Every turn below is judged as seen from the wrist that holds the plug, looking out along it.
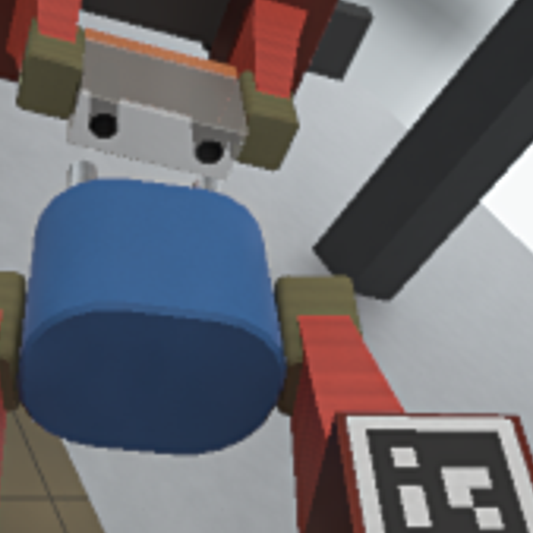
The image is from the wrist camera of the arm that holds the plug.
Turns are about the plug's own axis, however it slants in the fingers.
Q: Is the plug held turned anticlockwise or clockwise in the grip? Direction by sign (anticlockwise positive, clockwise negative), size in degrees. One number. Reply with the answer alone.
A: -9
